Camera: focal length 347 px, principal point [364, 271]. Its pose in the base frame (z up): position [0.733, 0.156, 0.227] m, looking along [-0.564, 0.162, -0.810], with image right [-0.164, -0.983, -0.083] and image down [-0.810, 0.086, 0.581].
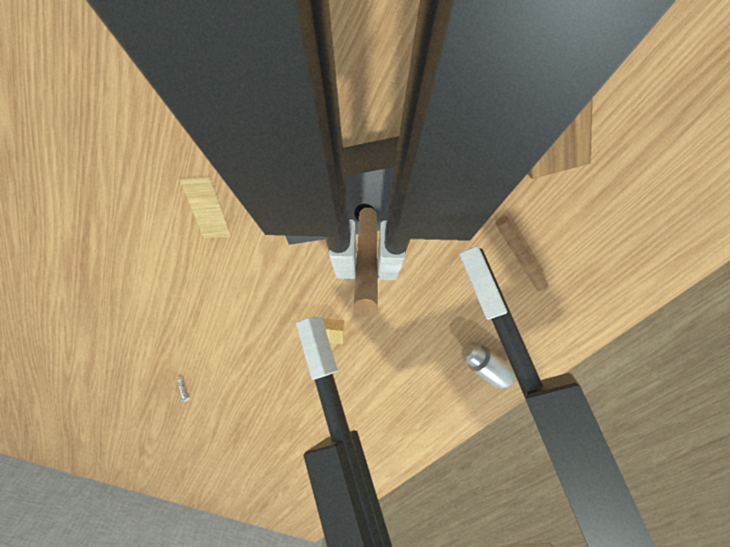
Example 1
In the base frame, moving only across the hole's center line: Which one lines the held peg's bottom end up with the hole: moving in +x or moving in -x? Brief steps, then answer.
Move right ≈ -1.7 mm, along [-0.31, -0.95, 0.00]
Move away from the camera ≈ -0.5 mm, along [-0.95, 0.31, 0.00]
x: -1.7 × -0.31 + -0.5 × -0.95 = 1.0 mm
Answer: +x

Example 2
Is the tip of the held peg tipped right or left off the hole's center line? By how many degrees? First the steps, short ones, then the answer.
Tip at [368, 215]
50 mm back along its center line: [366, 283]
If it were straight, that would be at [358, 275]
The difference has a component of 9.3 px right
At about 2.67 px/mm, that's 9.3 / 2.67 = 3.5 mm
Its tail end leans asin(3.5 / 50) = 4° that way, so its tip points left
Answer: 4° left

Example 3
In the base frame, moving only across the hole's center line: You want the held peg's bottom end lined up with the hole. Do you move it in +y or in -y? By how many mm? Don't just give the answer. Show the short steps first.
Move right ≈ -1.7 mm, along [-0.31, -0.95, 0.00]
Move away from the camera ≈ -0.5 mm, along [-0.95, 0.31, 0.00]
y: -1.7 × -0.95 + -0.5 × 0.31 = 1.5 mm
Answer: 1.5 mm +y

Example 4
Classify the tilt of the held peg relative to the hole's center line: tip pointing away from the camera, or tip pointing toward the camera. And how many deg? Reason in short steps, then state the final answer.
If it were straight, the held peg would be seen about 27° from end-on
It's seen about 30° from end-on
Its tail end leans 30 - 27 = 3° away from the camera, so its tip points toward the camera
Answer: 3° toward

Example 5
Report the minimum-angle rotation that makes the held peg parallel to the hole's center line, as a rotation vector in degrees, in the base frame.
[-3, 4, 0]

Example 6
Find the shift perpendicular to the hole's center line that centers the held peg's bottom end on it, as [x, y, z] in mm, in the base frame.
[1.0, 1.5, 0.0]

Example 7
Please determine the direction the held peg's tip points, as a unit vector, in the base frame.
[0.08, 0.05, -1.00]
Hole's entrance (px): [364, 213]
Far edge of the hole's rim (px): [363, 223]
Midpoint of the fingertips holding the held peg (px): [366, 263]
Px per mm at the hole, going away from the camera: 1.9
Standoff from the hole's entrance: 0.5 mm
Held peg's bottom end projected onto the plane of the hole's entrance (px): [368, 215]
